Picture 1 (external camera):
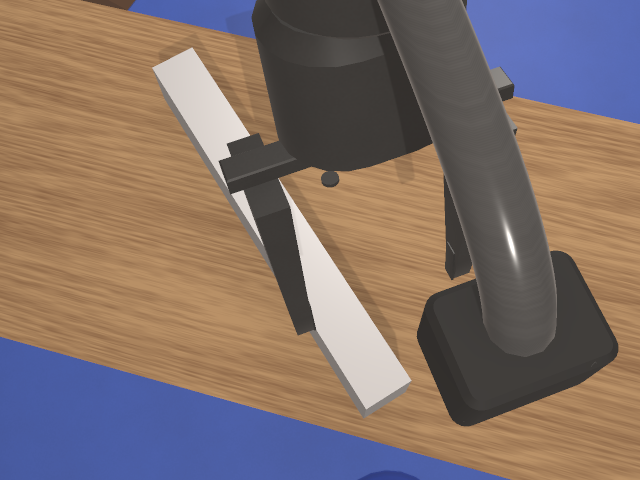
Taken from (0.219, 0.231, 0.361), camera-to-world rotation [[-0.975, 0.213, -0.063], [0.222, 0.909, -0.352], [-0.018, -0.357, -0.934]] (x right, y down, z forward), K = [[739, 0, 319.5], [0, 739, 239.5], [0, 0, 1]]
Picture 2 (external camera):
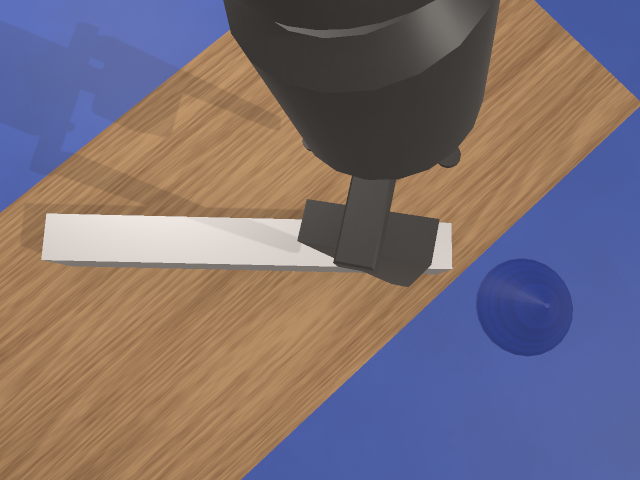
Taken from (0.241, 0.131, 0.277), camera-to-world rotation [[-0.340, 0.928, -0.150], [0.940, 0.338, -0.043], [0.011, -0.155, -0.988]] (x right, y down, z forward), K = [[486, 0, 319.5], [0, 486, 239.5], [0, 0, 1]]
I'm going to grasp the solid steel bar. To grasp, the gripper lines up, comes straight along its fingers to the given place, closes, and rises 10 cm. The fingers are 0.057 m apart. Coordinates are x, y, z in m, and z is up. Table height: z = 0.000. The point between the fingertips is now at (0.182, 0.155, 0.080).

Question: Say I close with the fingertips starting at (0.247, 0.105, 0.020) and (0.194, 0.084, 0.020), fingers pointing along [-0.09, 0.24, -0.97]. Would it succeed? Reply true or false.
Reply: true
